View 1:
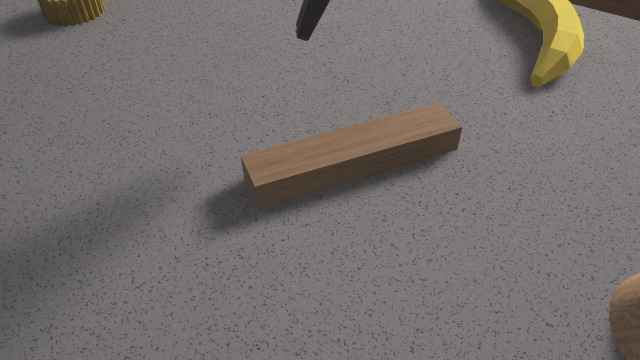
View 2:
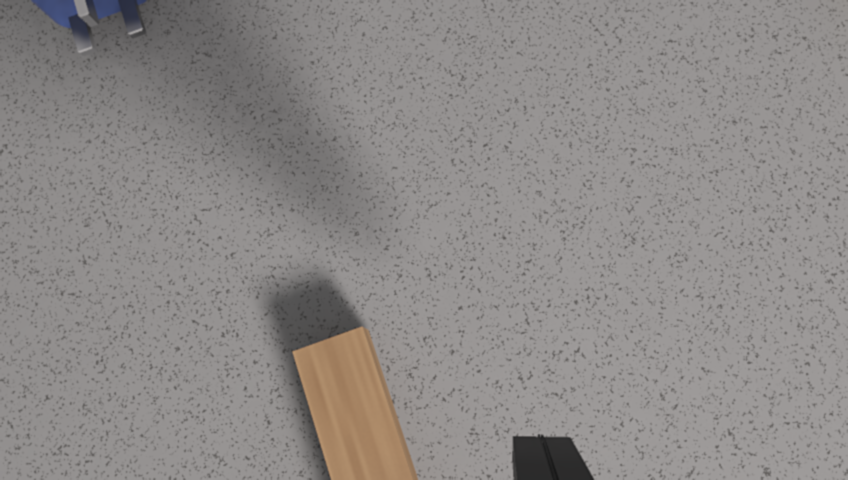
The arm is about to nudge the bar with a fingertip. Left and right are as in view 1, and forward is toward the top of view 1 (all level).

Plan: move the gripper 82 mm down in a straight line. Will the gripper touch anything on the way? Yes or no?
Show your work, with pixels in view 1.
Path of the gripper's tip: [301, 34] to [306, 144]
Height above the table: 58 mm to -24 mm
After 58 mm, a finger hits the table at [309, 116].
Answer: Yes
